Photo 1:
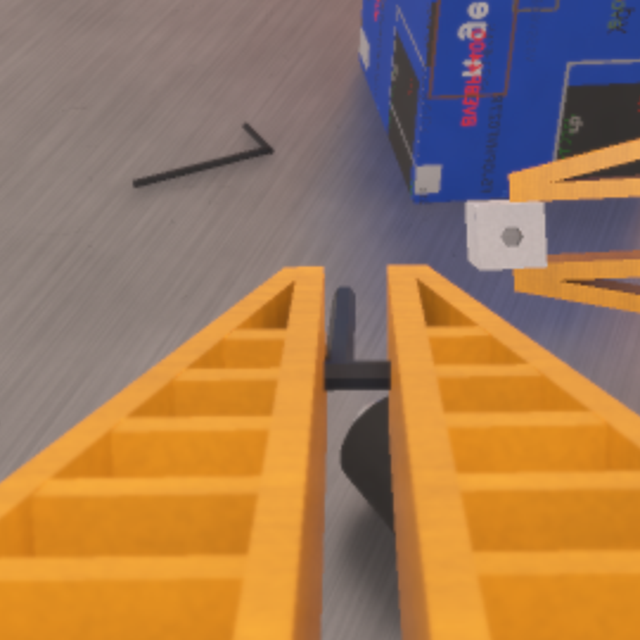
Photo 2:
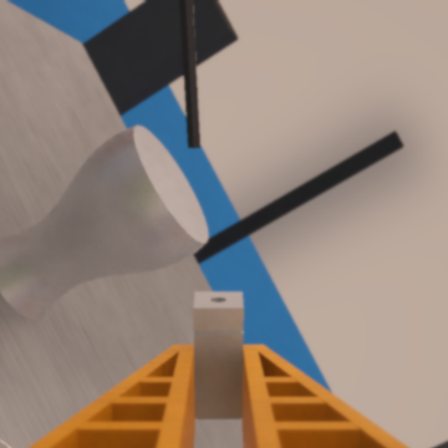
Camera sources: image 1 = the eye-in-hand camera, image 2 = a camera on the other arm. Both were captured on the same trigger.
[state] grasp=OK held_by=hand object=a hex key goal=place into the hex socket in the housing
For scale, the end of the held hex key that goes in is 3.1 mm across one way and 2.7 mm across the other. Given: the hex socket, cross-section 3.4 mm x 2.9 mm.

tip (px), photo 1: (344, 296)
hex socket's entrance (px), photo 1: (512, 236)
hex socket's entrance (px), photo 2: (218, 299)
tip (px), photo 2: (194, 147)
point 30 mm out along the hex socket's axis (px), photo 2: (218, 144)
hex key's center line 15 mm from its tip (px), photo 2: (190, 74)
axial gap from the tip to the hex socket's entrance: 25.9 mm
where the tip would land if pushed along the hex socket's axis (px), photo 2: (195, 264)
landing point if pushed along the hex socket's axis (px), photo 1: (344, 280)
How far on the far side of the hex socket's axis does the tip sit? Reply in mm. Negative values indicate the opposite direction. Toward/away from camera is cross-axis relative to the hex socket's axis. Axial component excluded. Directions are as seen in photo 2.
+25.4
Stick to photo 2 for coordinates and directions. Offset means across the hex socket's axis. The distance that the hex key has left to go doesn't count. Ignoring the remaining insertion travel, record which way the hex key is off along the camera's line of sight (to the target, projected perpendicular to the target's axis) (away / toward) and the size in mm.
Away, 25.4 mm
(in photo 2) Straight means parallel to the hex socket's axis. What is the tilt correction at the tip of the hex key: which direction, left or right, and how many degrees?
Left, 3°
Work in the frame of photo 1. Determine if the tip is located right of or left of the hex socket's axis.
left
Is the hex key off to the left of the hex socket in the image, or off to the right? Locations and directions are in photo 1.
It's off to the left.
